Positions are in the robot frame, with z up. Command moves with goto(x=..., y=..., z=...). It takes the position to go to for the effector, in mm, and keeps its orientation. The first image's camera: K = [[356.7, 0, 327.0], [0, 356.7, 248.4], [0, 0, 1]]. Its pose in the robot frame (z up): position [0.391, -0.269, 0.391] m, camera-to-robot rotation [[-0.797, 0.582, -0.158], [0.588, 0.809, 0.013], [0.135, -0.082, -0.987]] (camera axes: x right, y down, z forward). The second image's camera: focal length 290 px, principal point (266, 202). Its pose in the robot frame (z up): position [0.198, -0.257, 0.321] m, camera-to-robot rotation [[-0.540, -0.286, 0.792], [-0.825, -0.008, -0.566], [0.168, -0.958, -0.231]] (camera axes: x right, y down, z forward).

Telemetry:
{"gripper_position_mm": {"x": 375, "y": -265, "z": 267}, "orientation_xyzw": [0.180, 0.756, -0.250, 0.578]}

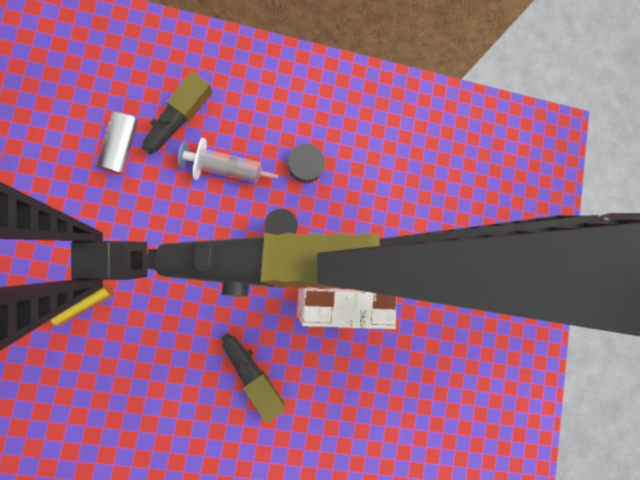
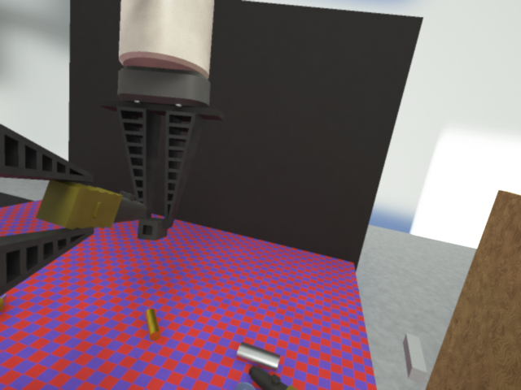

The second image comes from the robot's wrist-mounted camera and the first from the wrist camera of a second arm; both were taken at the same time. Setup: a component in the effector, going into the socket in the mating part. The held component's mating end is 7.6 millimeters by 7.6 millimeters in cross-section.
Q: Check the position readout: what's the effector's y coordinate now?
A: -265 mm
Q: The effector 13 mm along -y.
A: goto(x=375, y=-278, z=267)
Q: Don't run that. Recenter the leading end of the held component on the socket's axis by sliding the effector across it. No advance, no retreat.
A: goto(x=372, y=-264, z=251)
